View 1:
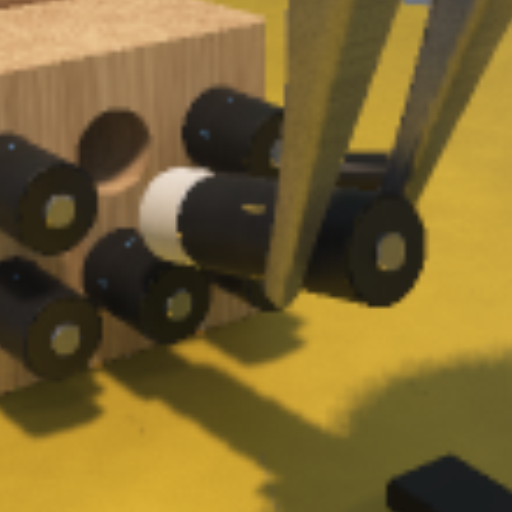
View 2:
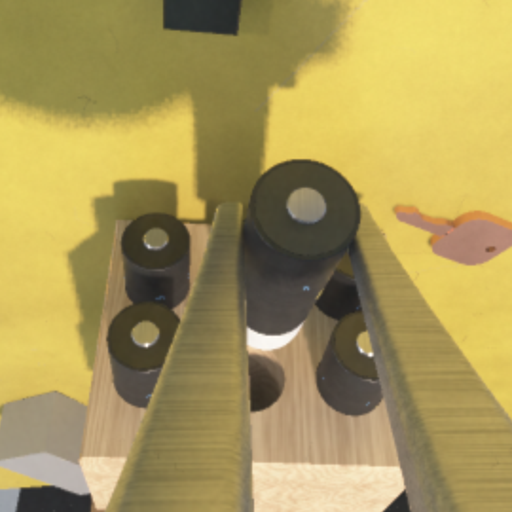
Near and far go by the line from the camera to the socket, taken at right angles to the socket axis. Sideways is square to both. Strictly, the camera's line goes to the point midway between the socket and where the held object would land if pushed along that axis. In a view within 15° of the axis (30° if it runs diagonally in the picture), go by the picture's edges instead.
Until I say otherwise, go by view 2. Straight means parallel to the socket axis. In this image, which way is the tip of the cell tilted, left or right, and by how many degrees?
Left, 3 degrees

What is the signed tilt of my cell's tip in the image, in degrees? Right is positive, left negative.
-3°

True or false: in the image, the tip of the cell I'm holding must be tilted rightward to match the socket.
True

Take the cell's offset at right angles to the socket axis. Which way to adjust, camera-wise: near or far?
Near.

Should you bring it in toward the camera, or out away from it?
In toward the camera

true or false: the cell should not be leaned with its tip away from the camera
true

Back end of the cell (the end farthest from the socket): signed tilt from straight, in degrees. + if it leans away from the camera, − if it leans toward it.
-11°

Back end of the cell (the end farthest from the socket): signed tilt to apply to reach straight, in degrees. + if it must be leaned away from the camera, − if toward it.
11°
